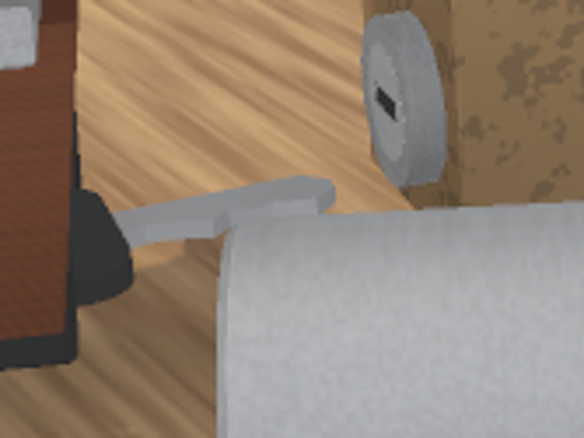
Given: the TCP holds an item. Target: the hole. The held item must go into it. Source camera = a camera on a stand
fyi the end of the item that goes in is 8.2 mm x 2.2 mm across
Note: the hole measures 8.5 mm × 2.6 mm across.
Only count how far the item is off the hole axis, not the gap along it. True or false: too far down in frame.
True
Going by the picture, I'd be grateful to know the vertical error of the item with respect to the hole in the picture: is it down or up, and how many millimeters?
Down, 9.2 mm
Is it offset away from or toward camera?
Away
